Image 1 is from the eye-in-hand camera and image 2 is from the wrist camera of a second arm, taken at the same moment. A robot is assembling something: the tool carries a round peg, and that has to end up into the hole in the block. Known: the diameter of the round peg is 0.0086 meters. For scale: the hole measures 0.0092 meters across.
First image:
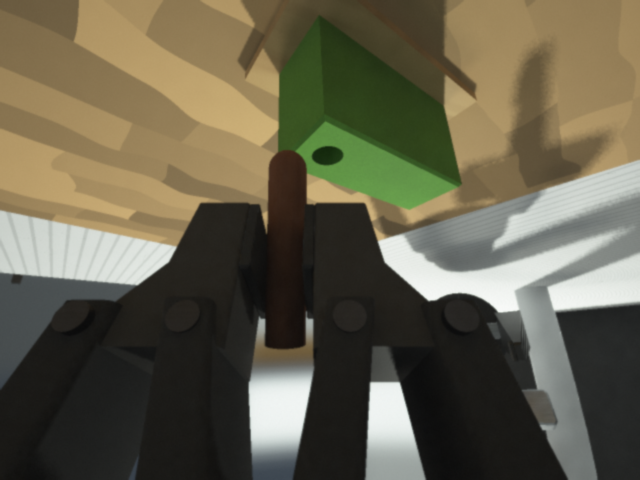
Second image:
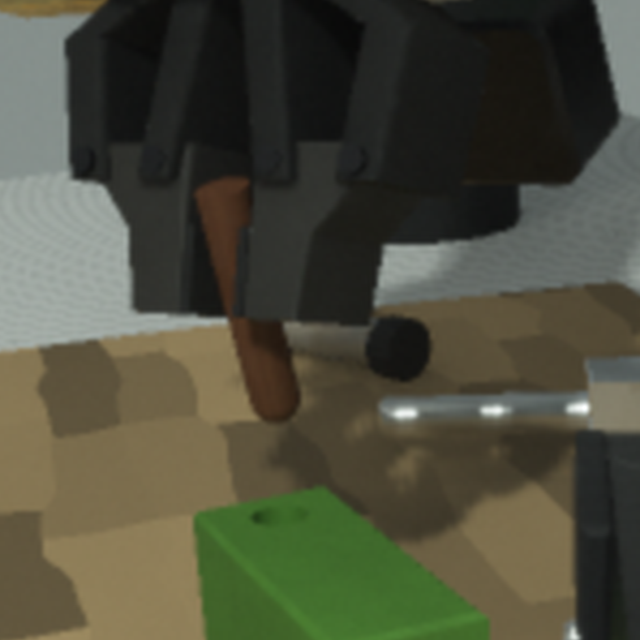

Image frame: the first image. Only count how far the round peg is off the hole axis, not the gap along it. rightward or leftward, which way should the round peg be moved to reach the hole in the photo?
rightward
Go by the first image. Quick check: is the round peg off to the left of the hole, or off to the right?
It's off to the left.
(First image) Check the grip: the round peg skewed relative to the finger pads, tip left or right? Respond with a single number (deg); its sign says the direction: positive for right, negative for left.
0
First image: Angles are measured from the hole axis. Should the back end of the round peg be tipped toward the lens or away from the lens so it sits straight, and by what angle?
Toward the lens, 13°
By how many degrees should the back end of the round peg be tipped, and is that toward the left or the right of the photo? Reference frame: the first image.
2°, toward the right.
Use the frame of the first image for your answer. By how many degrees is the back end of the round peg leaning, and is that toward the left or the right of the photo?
2°, toward the left.
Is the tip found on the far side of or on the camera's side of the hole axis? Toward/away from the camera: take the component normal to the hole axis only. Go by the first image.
Camera's side
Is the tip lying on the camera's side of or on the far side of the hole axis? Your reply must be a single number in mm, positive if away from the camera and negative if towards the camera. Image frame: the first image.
-15.7
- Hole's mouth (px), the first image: (327, 156)
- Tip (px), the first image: (288, 151)
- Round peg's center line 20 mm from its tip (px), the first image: (286, 239)
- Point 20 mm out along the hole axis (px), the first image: (330, 219)
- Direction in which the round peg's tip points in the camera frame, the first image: [0.00, -0.99, 0.13]
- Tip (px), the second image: (280, 419)
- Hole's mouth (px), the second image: (280, 515)
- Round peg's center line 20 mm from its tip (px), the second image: (253, 312)
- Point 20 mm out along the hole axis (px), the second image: (270, 395)
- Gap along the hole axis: 10.0 mm
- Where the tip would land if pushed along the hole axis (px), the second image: (285, 476)
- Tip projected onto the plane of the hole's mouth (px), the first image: (288, 116)
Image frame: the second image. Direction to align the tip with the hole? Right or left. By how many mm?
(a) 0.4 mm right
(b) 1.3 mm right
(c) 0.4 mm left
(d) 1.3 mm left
d
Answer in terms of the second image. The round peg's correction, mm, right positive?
-1.3 mm
